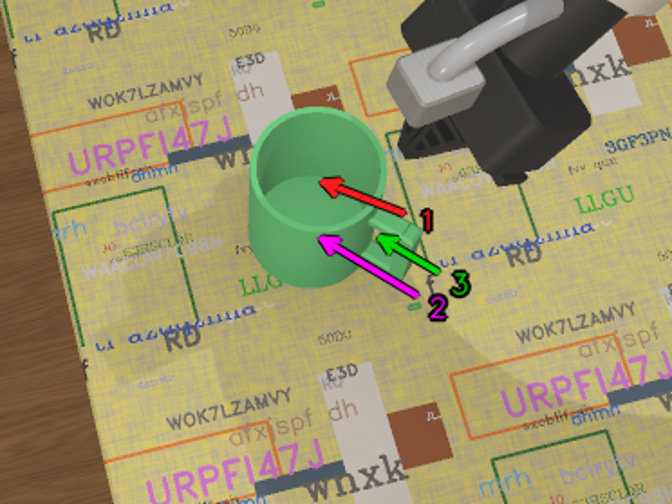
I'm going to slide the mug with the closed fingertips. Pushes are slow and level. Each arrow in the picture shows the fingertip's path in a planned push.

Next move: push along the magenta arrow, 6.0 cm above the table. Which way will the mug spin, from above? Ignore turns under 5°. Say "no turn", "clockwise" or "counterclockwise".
clockwise
